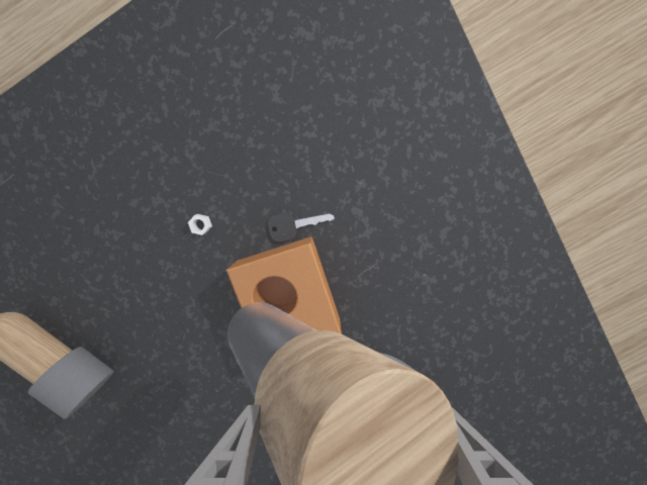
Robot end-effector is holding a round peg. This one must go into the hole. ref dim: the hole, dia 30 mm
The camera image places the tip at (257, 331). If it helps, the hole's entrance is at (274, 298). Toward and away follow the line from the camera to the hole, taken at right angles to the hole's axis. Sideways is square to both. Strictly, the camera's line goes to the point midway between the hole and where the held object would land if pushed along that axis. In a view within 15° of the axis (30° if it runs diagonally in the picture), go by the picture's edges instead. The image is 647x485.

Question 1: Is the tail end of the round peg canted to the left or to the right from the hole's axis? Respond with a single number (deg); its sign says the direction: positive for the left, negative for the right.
-16

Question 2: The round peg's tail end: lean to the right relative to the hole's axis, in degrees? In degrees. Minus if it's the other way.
16

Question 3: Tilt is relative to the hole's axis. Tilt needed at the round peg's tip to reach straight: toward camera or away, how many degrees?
Toward, 22°

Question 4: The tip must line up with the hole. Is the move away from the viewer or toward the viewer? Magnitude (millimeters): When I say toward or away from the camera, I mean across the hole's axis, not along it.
away, 1.3 mm

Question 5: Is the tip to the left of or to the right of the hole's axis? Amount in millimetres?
left, 1.4 mm

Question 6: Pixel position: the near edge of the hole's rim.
(283, 278)

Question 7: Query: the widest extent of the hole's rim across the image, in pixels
45 px

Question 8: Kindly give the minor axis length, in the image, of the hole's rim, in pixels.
42 px

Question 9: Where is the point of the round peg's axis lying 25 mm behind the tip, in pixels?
(269, 343)

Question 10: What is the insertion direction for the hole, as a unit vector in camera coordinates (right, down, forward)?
[0.00, -0.18, 0.98]

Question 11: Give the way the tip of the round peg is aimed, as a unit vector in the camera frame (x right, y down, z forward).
[-0.41, 0.04, 0.91]

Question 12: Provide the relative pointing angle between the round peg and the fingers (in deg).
27°

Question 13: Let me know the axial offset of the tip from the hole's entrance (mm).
51.2 mm

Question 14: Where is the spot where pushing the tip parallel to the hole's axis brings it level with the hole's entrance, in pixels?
(273, 295)

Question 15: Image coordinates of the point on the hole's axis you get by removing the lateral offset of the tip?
(258, 334)
